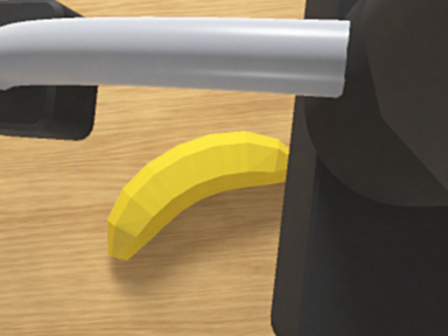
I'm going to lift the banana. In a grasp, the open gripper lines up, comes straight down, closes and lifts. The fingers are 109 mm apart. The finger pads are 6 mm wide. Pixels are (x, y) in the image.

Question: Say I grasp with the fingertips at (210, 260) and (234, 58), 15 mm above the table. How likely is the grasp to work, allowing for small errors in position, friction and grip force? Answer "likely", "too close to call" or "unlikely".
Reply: too close to call
